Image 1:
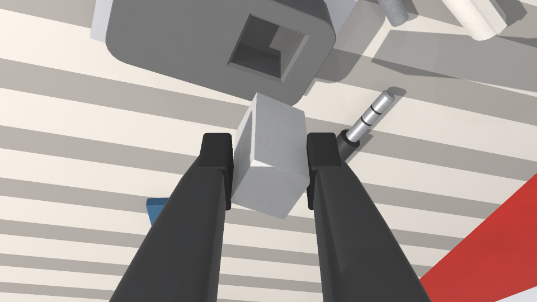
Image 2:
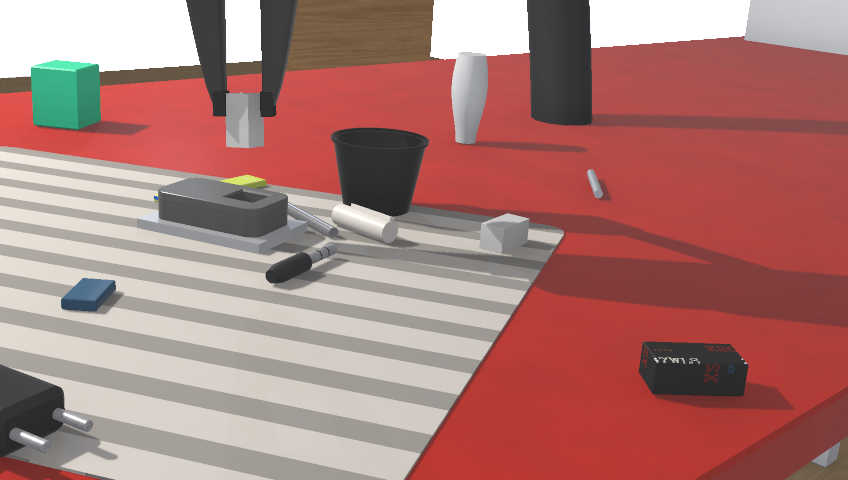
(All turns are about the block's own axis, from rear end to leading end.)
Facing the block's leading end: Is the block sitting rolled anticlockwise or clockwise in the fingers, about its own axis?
Anticlockwise

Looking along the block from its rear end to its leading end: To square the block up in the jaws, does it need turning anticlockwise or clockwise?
Anticlockwise
